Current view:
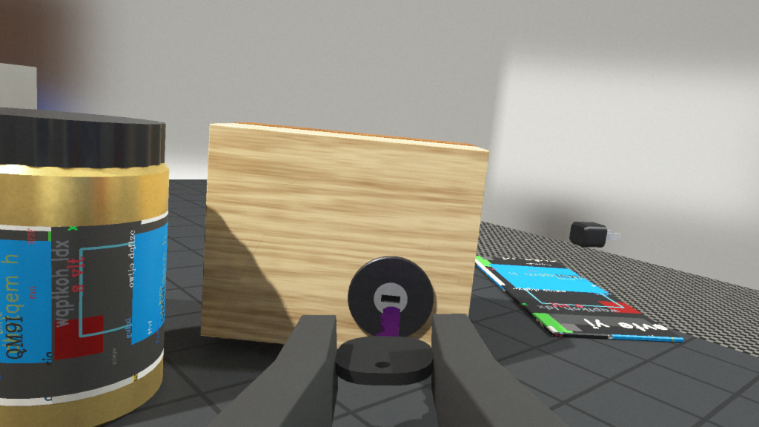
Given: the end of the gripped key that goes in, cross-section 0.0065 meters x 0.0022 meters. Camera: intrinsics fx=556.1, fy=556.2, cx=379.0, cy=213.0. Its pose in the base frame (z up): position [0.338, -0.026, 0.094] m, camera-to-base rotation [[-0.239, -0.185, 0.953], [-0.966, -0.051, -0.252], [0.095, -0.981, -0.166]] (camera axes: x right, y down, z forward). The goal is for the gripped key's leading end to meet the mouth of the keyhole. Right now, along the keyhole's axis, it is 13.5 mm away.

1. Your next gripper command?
Swing the gripped key's rear end 2.5° right, pivoting on its tip. Roll it 6.1° clockwise, as seen from its rear end. Move the gripped key 0.7 mm farther from the camera. Then guide it straight in.
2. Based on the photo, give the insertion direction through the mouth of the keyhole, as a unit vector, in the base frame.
[0.97, -0.26, 0.00]
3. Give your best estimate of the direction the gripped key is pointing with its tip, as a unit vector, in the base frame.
[0.95, -0.30, -0.03]
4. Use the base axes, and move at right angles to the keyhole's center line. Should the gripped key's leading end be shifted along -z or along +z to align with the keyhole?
-z
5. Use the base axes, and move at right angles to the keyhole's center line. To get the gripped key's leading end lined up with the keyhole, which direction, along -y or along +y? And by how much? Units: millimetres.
0.0 mm
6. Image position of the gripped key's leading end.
(391, 309)
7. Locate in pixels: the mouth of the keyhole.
(390, 299)
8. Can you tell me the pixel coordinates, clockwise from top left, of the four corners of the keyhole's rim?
(381, 294), (400, 296), (399, 303), (380, 301)
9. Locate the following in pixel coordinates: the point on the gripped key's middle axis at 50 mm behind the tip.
(383, 368)
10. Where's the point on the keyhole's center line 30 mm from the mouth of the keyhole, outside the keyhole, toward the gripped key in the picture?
(390, 329)
